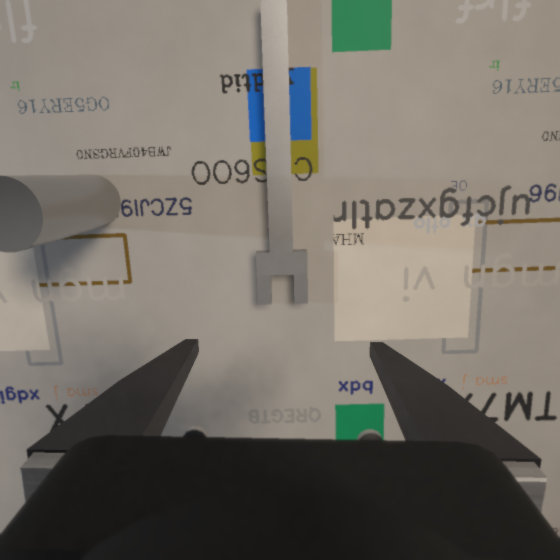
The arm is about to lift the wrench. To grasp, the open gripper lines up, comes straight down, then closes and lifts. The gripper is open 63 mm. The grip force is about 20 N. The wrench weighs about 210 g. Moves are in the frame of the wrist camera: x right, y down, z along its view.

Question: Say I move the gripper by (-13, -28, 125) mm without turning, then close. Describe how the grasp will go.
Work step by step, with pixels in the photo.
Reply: Open fingertips: (213, 274) and (310, 275)
Their height above the table: 5 mm
Way in: clear.
The fingers overlap it by 3 mm from their tips.
Width at the pads: 32 mm
Once gripped, the pads press on it head-on.
Weight: about 210 g
Center of mass: (279, 176), 62 mm horizontally from the middle of where it's gripped
The pads can hold that.
Answer: It's held firmly, and lifts cleanly.

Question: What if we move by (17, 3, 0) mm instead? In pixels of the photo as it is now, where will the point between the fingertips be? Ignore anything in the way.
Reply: (330, 353)

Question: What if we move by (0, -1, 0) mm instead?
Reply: (284, 344)

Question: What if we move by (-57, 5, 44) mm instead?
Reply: (161, 344)

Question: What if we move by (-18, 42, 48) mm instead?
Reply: (245, 420)

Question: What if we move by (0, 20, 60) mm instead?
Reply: (282, 368)

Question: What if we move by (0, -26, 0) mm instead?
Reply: (284, 275)

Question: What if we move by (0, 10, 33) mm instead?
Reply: (283, 358)

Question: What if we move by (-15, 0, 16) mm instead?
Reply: (245, 340)
